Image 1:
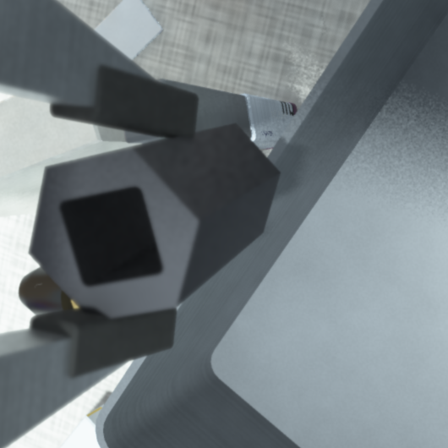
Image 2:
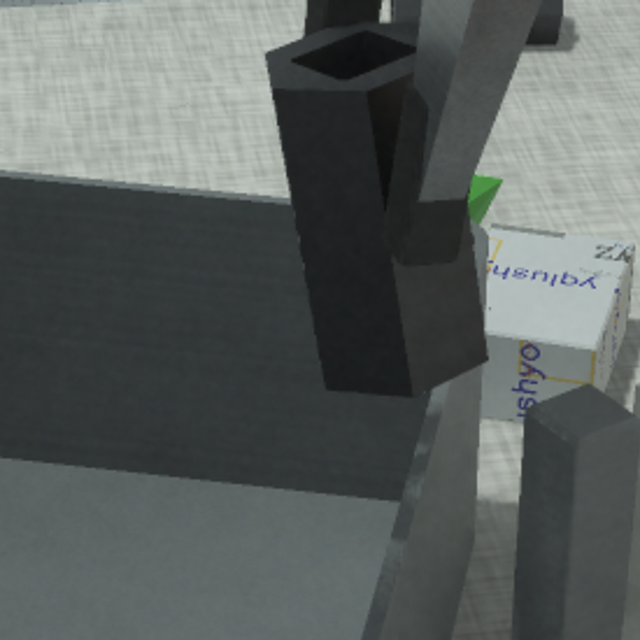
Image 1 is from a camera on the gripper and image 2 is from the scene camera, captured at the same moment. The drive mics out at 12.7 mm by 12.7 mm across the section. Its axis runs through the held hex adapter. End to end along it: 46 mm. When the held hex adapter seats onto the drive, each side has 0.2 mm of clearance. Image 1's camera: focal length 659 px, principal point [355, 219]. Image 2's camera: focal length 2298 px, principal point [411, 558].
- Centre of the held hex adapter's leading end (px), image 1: [220, 184]
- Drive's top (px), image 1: [142, 110]
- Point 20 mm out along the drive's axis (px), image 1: [84, 104]
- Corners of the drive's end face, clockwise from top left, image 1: [117, 91], [159, 82], [167, 130], [125, 138]
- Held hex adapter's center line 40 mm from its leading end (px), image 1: [129, 228]
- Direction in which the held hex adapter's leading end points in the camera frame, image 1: [0.14, -0.22, 0.97]
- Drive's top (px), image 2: [584, 410]
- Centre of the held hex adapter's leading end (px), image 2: [401, 355]
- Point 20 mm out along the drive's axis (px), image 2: [594, 288]
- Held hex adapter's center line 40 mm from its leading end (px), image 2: [361, 94]
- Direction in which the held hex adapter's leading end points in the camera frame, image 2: [0.13, 0.83, 0.54]
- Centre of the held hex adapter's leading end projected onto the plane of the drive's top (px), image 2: [400, 389]
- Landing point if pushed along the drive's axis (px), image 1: [232, 183]
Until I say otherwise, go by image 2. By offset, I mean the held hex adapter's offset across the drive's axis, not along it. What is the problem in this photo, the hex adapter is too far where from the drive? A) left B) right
A
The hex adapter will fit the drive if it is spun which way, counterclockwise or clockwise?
clockwise
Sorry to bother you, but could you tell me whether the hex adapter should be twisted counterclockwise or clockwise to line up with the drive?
Clockwise
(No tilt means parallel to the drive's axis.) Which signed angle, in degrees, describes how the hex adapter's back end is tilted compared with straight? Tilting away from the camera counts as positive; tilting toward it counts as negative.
+3°
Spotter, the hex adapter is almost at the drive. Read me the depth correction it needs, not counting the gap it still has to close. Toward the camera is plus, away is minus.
+3.1 mm
